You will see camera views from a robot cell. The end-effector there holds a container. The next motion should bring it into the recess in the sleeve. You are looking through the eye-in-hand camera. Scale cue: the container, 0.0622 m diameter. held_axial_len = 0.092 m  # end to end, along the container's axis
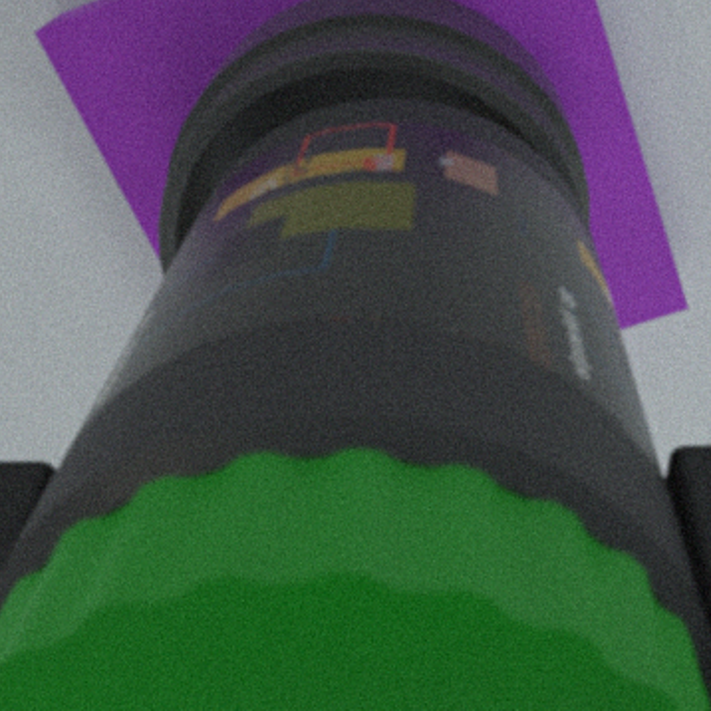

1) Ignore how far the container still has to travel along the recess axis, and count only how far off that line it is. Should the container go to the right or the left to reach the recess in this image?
The left
